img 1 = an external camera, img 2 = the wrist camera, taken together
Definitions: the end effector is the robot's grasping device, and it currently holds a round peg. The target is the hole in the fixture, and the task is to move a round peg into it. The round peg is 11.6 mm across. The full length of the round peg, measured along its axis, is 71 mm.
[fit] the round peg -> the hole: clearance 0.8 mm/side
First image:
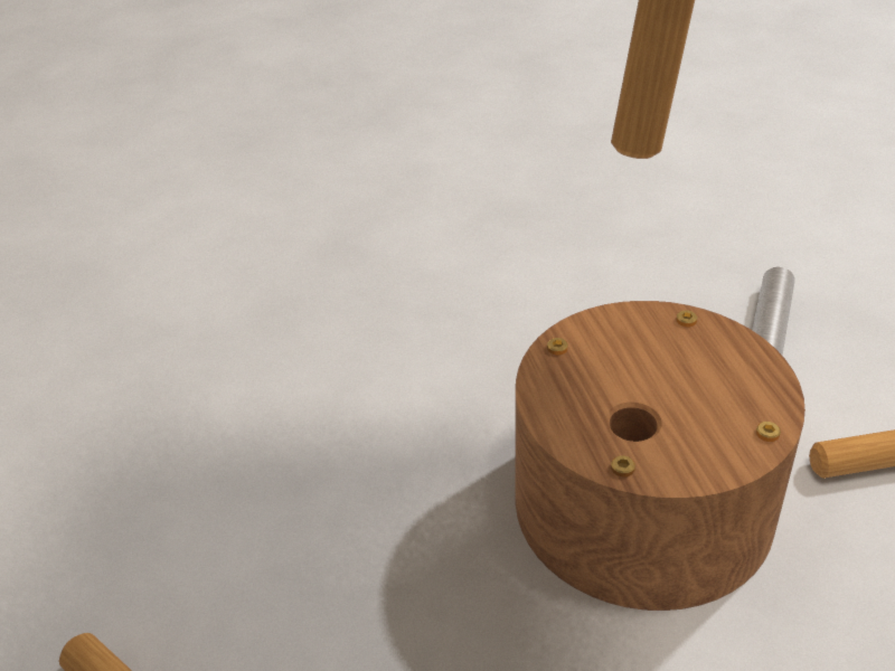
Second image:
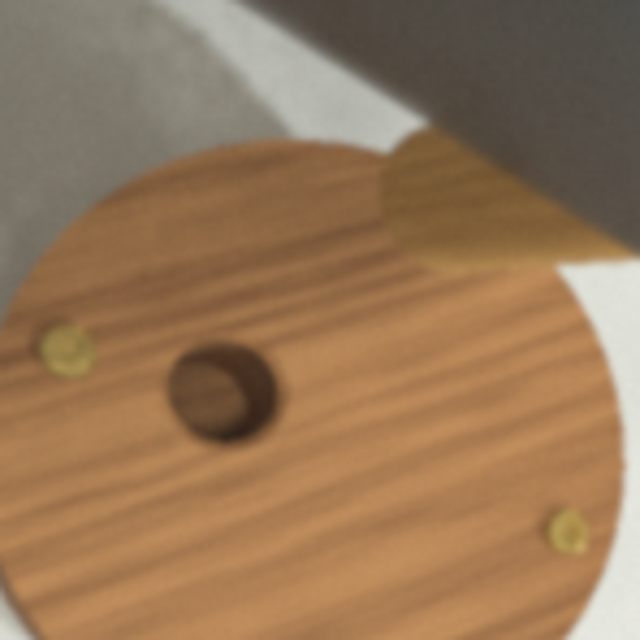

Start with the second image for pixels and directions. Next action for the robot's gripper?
Swing the round peg's rear end 10.8° to the left and 7.3° toward the top of the picture, pivoting on its tip. Shift the round peg 0.31 cm to the left and 0.58 cm toward the bottom of the picture. Then slide it straight in.
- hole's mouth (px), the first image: [633, 421]
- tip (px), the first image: [634, 152]
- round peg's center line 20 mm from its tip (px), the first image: [652, 65]
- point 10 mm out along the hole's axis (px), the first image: [636, 395]
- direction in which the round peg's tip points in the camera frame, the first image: [-0.11, 0.86, 0.50]
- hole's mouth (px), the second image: [225, 390]
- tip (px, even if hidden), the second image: [438, 200]
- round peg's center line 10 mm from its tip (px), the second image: [499, 191]
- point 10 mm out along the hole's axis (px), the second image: [238, 380]
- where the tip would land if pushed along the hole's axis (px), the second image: [252, 346]
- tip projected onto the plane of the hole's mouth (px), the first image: [612, 412]
